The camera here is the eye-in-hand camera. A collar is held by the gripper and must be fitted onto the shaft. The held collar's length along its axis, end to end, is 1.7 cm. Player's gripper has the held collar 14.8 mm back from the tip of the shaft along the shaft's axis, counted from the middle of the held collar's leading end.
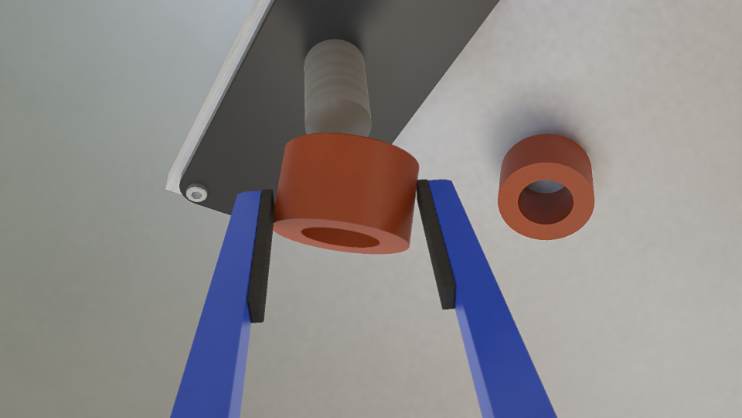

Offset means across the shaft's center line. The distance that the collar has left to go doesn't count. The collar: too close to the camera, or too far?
Too close

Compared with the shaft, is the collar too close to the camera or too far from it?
Too close

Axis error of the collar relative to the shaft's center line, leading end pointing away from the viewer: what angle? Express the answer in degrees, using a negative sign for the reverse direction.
-30

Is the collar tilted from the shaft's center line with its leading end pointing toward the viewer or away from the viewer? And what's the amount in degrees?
Toward, 30°

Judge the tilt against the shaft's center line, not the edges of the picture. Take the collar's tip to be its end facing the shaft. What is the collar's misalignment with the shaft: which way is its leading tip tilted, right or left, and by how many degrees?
Right, 12 degrees

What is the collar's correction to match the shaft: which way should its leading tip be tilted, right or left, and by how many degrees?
Left, 12 degrees
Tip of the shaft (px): x=338, y=125
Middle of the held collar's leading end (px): x=352, y=158
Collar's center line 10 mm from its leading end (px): x=345, y=203
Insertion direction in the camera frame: [-0.07, -0.71, 0.70]
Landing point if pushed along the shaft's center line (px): x=348, y=115
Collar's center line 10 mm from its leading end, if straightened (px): x=355, y=190
